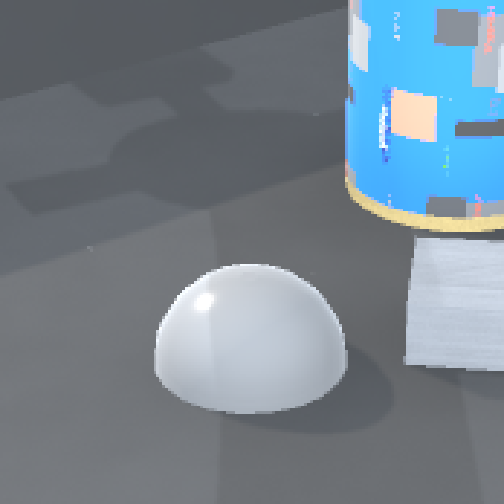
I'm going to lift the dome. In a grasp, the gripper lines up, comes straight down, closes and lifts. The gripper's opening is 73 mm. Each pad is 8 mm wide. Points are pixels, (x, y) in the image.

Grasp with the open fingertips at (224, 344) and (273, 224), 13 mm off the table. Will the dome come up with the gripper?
No
